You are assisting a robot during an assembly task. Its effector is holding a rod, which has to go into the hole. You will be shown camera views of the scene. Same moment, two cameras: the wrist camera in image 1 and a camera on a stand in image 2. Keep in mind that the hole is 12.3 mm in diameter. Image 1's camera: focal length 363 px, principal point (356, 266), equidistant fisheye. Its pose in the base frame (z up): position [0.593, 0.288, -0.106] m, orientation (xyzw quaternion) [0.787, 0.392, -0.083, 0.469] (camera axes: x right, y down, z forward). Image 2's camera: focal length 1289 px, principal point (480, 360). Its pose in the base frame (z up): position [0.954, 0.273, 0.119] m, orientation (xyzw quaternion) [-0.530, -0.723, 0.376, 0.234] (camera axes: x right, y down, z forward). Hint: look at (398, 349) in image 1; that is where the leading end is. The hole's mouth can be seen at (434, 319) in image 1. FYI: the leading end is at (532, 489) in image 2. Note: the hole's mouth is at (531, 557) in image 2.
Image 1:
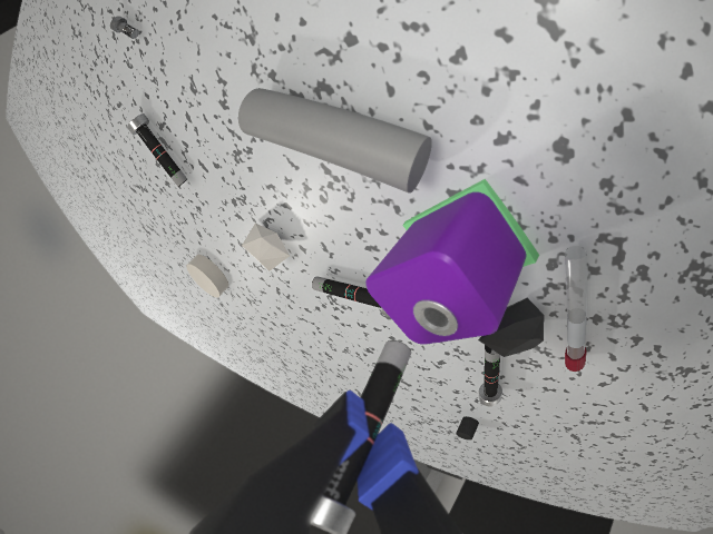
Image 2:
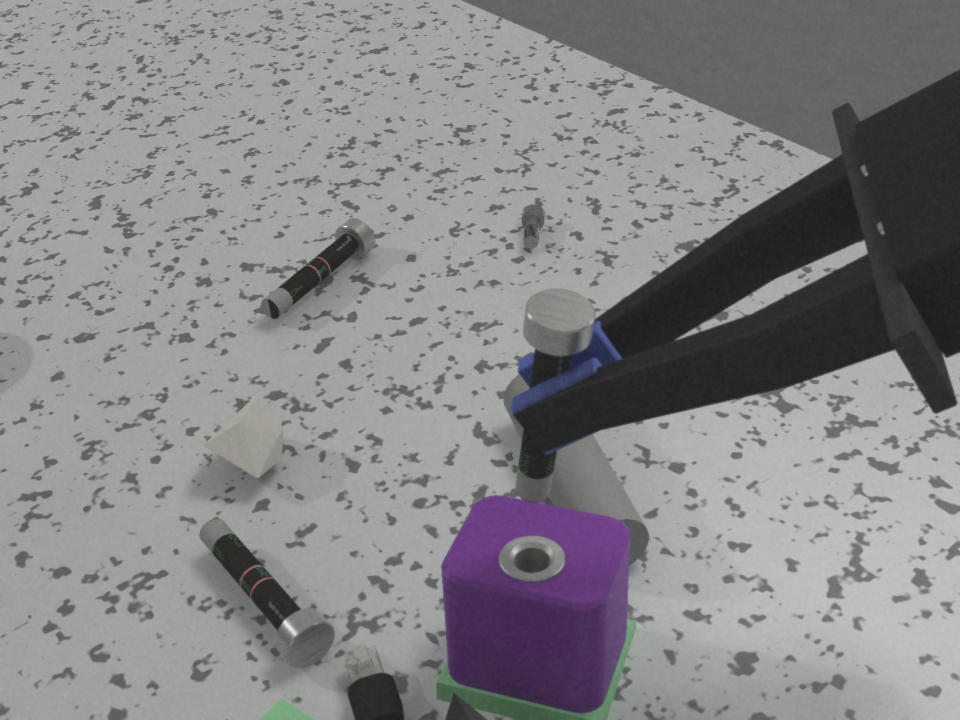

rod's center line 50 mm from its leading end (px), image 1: (348, 458)
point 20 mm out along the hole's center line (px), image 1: (413, 352)
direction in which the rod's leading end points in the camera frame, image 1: [0.39, -0.64, 0.66]
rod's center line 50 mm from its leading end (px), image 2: (550, 376)
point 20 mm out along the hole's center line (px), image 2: (531, 511)
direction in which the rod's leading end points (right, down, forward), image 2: [-0.08, 0.74, 0.66]
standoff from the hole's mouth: 24 mm
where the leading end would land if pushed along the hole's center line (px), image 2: (533, 543)
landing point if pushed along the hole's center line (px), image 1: (423, 309)
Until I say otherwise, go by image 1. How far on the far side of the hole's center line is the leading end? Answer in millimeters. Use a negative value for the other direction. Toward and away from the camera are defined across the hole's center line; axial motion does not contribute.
-2
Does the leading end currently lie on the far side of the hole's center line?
no
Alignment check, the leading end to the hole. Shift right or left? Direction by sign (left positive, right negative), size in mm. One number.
-6
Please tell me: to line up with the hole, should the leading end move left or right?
right
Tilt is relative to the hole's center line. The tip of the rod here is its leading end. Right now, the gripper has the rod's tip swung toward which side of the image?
Left
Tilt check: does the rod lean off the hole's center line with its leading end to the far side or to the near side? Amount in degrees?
far side, 5°
